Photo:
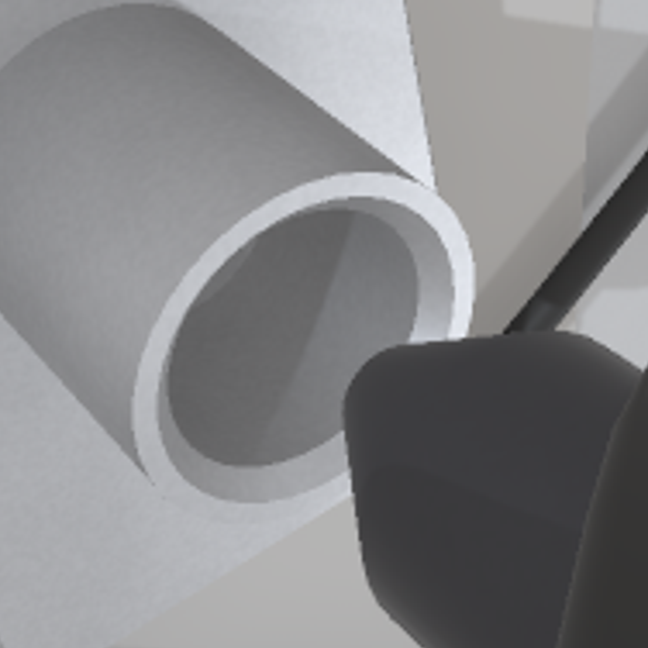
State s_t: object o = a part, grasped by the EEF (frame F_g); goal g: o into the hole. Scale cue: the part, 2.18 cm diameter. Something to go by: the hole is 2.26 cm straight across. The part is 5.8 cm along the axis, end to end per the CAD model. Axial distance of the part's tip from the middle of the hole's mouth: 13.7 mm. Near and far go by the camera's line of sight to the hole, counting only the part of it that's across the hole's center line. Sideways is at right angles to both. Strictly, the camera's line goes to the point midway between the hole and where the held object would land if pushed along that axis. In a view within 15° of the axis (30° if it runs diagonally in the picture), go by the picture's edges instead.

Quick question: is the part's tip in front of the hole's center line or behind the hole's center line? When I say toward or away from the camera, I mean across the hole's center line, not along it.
in front

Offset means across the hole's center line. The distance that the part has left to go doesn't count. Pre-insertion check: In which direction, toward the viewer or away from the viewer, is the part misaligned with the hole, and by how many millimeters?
Toward the viewer, 6.2 mm

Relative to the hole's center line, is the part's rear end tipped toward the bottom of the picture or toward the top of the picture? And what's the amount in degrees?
3° up

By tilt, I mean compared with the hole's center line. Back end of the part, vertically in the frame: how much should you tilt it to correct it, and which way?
3°, down

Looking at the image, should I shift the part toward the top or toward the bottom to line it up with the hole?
Shift it toward the bottom of the image.

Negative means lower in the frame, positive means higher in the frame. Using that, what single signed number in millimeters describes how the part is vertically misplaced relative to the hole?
+1.5 mm

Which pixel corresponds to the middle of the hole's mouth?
[312, 354]

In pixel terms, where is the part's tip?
[391, 397]

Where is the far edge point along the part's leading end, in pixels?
[421, 425]

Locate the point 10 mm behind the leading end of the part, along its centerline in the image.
[477, 465]

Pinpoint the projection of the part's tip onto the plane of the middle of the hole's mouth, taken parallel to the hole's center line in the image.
[284, 300]
